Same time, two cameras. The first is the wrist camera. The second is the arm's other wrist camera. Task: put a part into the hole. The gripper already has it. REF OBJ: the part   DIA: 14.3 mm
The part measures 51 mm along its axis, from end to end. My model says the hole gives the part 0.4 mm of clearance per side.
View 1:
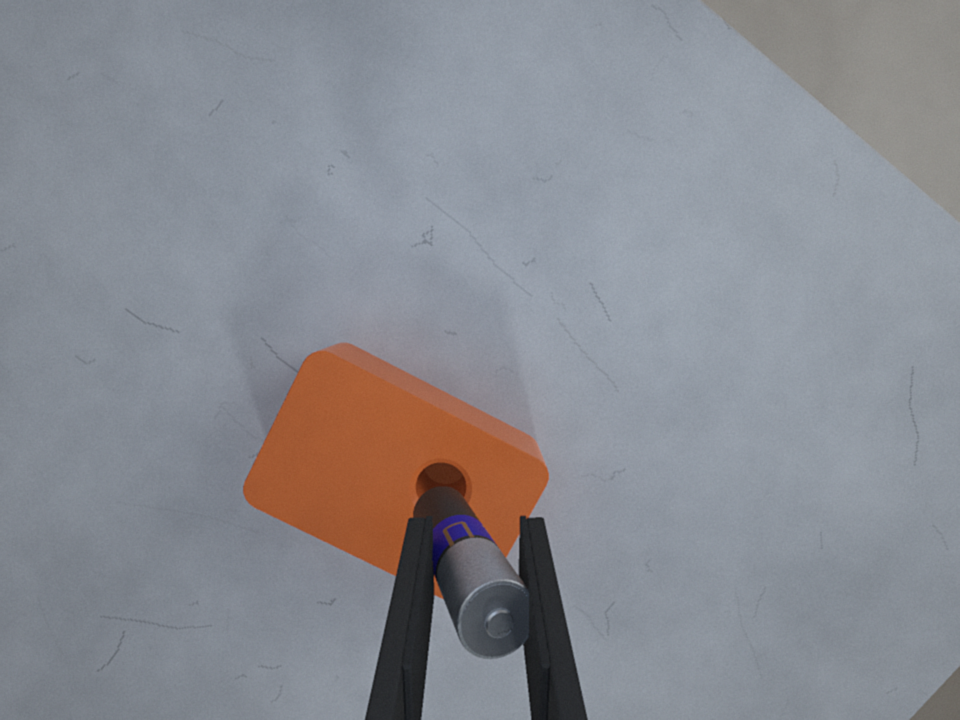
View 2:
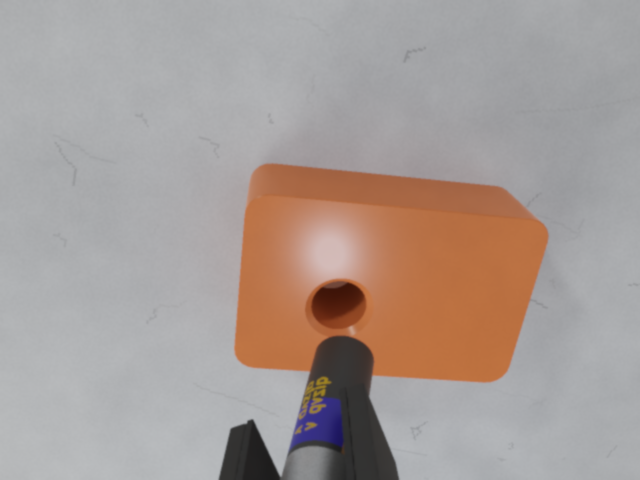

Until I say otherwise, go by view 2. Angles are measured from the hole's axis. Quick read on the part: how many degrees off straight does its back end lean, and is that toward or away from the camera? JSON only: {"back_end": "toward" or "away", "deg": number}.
{"back_end": "away", "deg": 4.2}

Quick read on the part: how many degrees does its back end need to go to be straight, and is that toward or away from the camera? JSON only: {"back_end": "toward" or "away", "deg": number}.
{"back_end": "toward", "deg": 4.2}

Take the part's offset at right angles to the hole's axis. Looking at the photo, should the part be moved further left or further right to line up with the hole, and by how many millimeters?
Further right, 0.9 mm

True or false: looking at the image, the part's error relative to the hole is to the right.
False

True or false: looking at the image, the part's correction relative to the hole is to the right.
True

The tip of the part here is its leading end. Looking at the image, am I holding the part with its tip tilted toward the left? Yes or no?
No

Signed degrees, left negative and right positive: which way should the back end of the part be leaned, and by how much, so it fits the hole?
+14.6°

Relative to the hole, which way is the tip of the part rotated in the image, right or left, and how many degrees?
Right, 14.6 degrees

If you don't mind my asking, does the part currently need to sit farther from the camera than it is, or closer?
closer

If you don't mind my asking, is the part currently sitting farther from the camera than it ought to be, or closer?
farther

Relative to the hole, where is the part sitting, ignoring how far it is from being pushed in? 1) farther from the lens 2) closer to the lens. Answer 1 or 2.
1
